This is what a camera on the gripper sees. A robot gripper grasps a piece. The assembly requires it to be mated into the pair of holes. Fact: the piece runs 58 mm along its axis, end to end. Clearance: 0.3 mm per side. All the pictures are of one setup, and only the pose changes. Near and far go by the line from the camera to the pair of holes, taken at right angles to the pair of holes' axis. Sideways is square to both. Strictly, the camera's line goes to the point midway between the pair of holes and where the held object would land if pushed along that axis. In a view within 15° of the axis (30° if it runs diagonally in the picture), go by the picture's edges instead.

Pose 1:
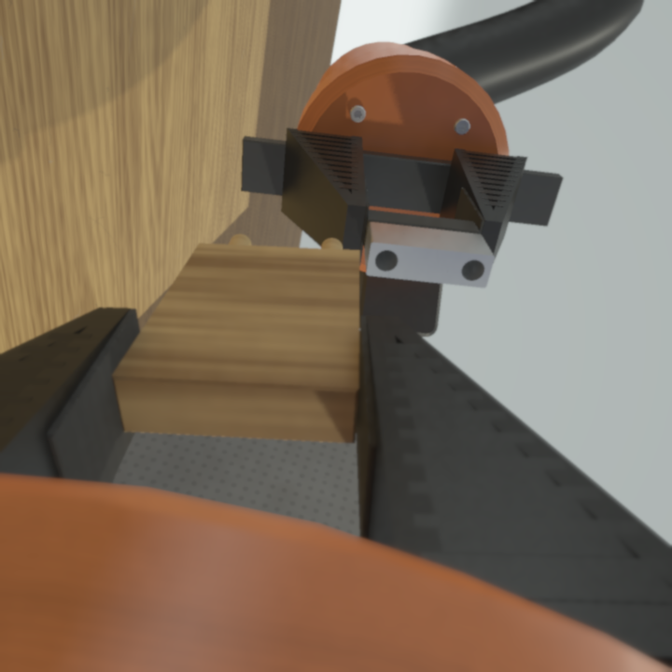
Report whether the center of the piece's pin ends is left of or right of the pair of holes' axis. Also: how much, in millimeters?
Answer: left, 31.5 mm

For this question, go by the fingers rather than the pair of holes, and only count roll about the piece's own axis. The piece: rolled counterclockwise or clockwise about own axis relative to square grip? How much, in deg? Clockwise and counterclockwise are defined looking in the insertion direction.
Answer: 0°

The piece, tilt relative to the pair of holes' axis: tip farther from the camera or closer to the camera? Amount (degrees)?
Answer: 0°

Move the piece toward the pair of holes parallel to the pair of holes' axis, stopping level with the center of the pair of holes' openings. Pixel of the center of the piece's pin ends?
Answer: (287, 242)

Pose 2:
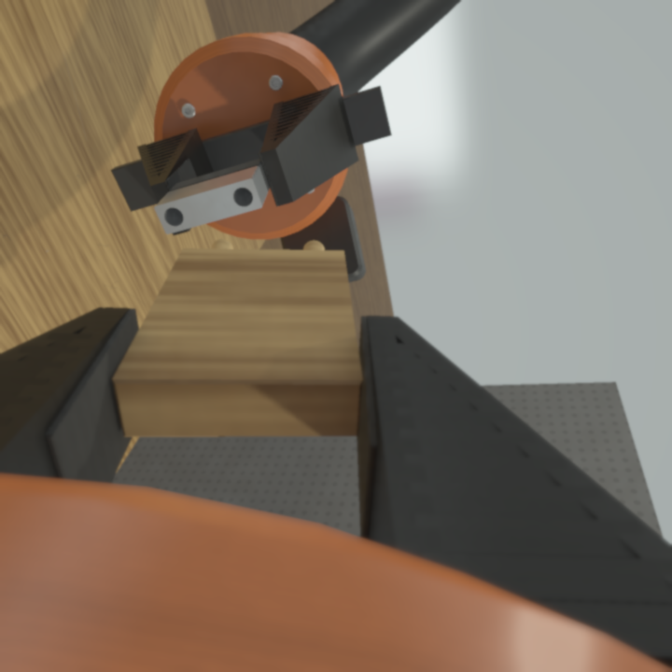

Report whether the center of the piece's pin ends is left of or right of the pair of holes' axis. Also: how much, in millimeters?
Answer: right, 17.0 mm

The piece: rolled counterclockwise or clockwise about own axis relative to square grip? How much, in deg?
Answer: 0°

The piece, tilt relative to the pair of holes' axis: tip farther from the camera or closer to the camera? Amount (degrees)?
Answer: farther, 2°

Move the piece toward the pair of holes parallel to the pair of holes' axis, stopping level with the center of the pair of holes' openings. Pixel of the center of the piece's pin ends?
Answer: (281, 206)

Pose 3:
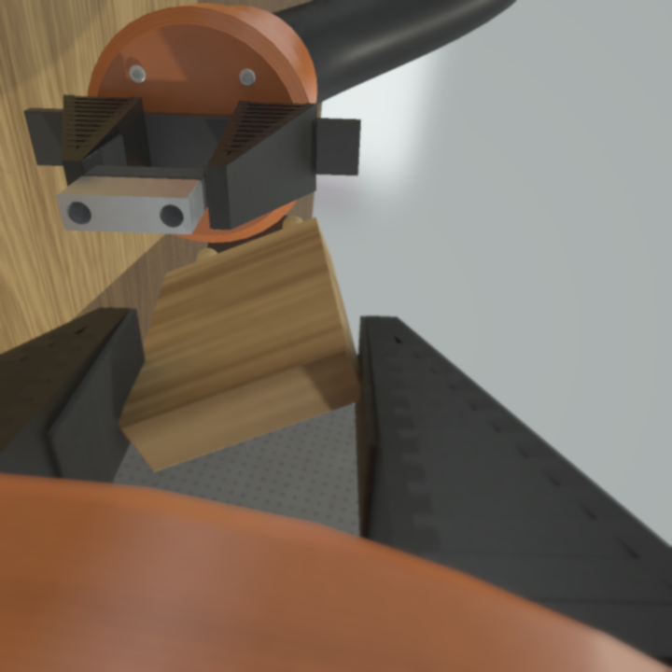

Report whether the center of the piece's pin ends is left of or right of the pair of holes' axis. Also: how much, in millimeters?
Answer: right, 24.9 mm

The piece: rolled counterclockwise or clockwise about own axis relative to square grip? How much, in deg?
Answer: counterclockwise, 21°

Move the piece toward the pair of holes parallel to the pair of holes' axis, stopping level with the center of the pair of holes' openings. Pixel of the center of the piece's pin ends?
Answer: (251, 238)

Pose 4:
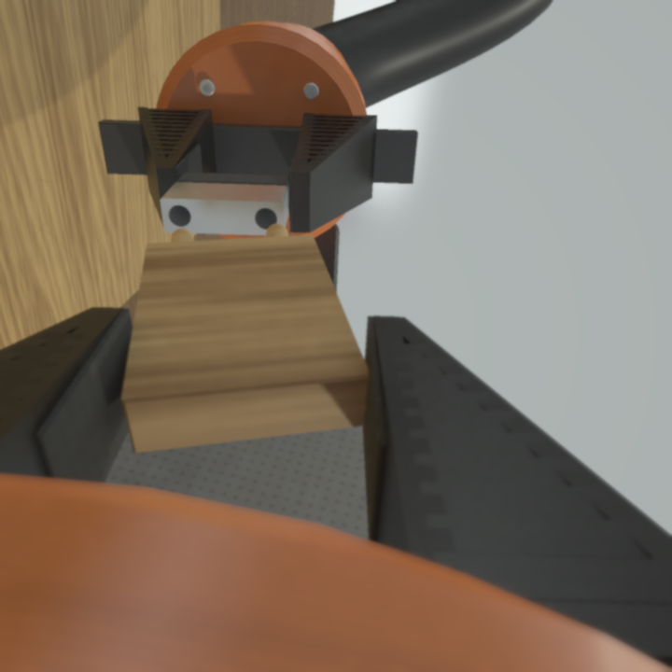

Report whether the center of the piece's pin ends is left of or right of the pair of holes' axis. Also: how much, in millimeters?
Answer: right, 3.1 mm

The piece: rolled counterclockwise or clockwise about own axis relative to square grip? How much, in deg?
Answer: 0°

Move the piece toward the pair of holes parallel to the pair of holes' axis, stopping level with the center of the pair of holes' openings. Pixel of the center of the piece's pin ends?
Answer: (237, 218)

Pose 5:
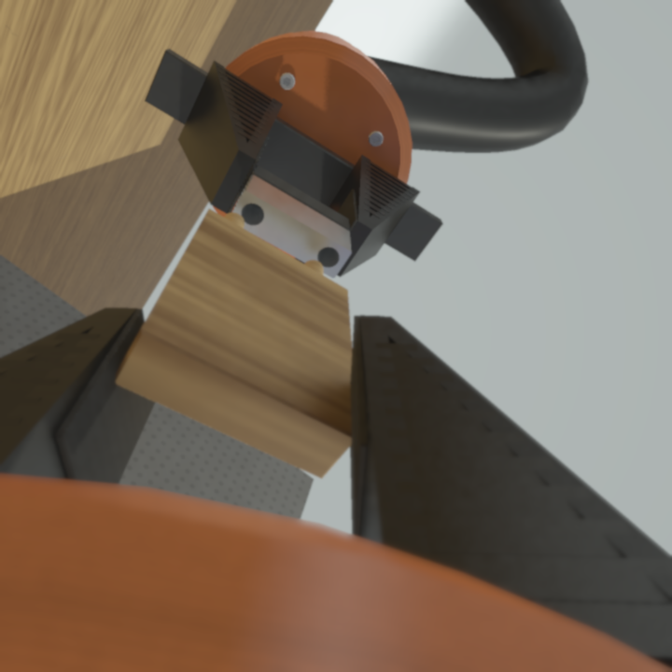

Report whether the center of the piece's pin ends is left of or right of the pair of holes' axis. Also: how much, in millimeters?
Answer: left, 3.3 mm

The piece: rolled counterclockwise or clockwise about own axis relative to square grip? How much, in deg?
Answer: clockwise, 31°

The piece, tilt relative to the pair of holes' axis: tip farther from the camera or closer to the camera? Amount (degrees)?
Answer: 0°

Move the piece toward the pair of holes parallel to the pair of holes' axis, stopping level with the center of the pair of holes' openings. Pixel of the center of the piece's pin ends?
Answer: (277, 234)

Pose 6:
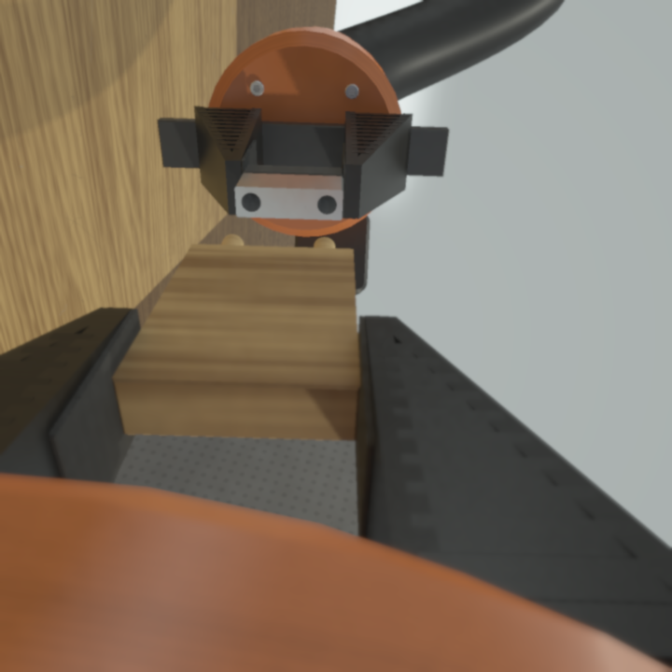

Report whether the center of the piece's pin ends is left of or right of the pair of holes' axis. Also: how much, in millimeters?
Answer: 0.0 mm

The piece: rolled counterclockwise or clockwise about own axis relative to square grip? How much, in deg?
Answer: 0°

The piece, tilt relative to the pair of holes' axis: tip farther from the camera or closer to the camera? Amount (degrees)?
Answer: 0°

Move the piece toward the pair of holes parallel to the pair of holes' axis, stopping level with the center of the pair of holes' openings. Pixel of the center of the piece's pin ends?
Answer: (289, 203)
